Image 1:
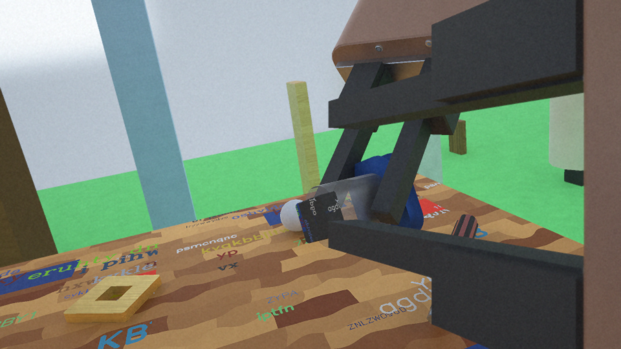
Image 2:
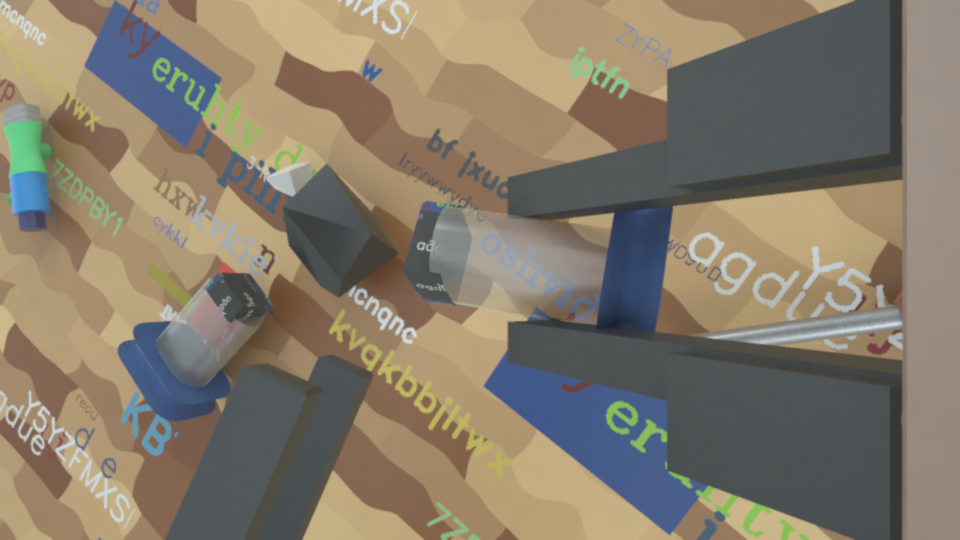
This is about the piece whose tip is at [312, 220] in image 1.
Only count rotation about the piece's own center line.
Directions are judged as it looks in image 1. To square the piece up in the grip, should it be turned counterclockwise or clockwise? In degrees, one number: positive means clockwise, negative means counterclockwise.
23
